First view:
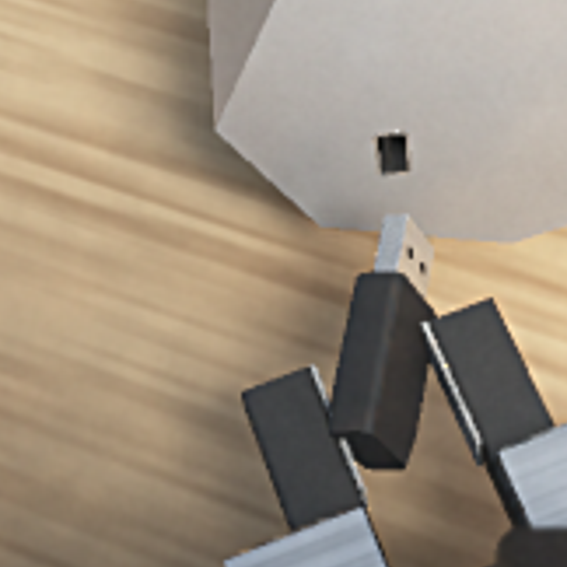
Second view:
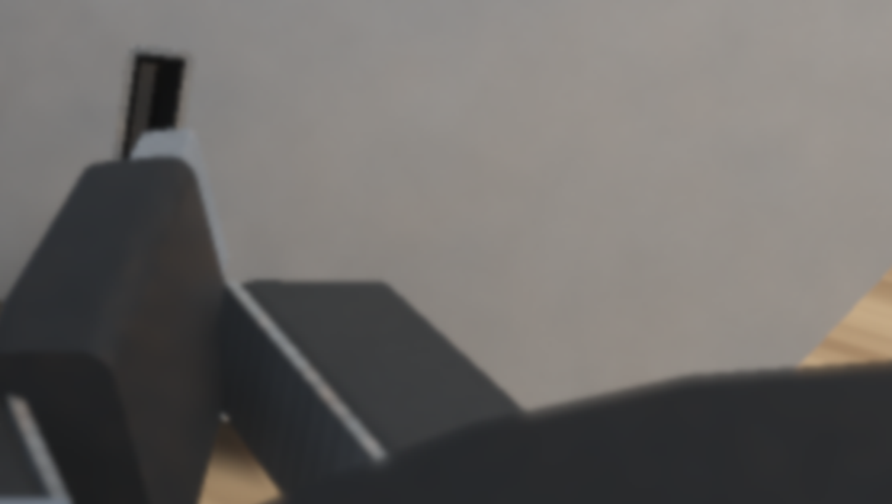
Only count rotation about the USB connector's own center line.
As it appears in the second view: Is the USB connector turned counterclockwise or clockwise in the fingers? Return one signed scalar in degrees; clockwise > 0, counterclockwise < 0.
-21.8

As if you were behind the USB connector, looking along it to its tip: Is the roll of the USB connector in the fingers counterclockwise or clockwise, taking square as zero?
Counterclockwise

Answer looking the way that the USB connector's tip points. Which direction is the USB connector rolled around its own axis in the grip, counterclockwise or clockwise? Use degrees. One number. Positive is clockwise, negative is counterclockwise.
-21.8

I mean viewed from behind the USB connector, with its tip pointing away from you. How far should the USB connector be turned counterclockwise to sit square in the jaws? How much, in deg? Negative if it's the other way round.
-21.8

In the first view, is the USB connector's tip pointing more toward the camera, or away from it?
Away
